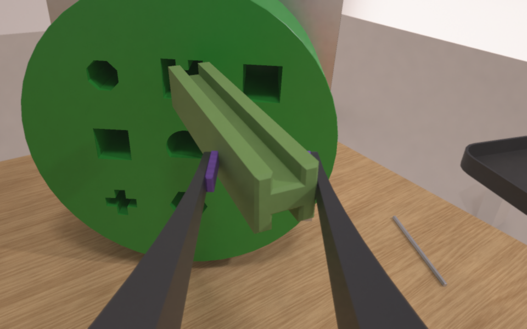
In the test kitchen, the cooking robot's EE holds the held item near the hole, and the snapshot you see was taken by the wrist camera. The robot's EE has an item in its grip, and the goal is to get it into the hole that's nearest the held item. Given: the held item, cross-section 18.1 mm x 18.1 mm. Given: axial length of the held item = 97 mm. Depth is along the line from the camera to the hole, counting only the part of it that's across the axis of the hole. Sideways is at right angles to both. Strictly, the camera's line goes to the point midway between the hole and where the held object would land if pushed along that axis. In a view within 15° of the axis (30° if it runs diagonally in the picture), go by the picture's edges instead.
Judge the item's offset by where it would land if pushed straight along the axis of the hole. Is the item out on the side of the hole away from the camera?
No
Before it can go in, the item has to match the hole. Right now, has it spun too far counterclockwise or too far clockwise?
counterclockwise
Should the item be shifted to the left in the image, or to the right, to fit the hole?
It should be shifted to the left.
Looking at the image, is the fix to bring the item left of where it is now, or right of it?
The fix is to bring it left.
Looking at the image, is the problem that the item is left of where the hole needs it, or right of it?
It's right of it.
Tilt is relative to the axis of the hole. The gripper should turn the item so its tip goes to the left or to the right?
So the tip goes to the right.
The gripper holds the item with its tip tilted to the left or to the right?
The tip is tilted to the left.
